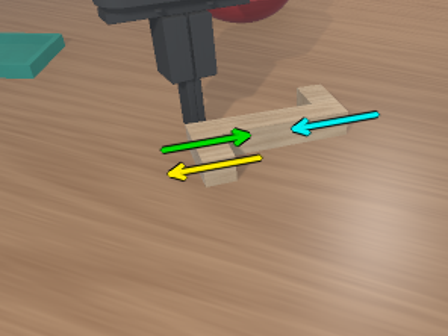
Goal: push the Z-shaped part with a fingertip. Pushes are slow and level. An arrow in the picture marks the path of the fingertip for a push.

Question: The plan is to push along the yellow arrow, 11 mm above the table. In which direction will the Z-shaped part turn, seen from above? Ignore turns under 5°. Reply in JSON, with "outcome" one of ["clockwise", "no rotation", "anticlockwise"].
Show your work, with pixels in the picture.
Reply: The push goes from [259, 157] to [171, 173].
In the picture, it goes mostly left.
The center of mass is at [270, 129].
The push's line passes below the center of mass.
Pushing left, below the center of mass, turns it clockwise.
Answer: {"outcome": "clockwise"}
